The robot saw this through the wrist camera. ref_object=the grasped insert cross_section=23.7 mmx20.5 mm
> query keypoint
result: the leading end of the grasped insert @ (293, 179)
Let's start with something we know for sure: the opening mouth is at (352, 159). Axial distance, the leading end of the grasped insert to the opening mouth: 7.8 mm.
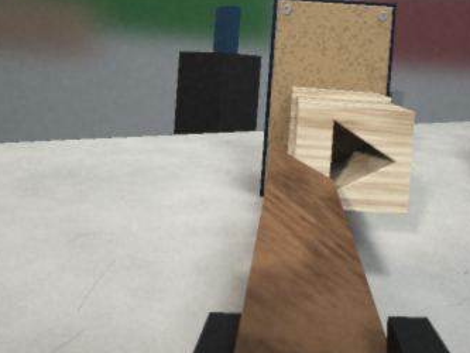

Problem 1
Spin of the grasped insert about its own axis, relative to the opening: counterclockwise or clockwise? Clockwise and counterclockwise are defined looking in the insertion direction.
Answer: counterclockwise
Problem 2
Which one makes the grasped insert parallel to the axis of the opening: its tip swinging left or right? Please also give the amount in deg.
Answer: left, 1°
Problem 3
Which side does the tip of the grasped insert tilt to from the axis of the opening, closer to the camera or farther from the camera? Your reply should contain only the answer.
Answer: closer
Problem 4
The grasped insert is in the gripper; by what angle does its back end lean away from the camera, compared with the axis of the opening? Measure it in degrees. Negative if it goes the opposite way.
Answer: 2
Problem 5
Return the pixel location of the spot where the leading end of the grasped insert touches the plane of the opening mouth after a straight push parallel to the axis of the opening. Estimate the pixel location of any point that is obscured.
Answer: (293, 173)
